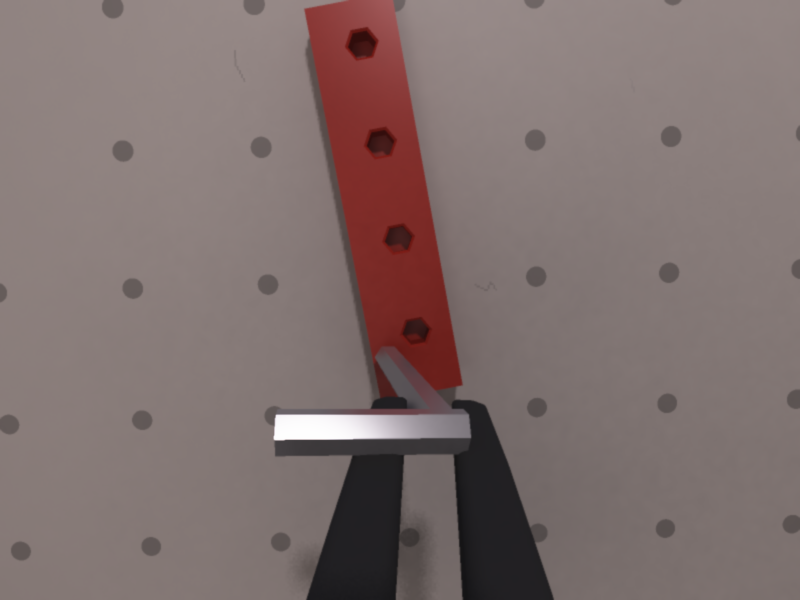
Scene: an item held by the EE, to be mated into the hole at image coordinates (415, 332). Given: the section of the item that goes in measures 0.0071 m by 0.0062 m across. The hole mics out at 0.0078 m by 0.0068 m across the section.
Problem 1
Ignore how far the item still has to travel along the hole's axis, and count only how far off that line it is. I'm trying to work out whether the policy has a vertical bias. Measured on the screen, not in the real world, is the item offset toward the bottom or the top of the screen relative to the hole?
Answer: Bottom
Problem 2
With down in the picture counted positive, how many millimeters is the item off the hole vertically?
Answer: 6.5 mm
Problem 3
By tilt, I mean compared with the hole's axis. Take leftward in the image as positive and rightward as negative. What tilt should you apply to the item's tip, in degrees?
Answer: -7.2°
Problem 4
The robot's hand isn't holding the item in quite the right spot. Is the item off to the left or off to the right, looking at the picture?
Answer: It's off to the left.
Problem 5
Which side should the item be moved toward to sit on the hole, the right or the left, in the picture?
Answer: right
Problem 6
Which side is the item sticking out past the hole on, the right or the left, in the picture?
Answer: left
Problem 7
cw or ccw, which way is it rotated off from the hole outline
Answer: cw
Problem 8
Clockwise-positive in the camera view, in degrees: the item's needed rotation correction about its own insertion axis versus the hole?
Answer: -12.8°
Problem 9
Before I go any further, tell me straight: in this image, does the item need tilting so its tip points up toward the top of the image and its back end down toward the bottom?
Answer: Yes
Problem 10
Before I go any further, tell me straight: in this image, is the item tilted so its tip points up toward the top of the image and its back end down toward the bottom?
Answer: No
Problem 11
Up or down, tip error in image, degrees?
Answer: Down 1.7°
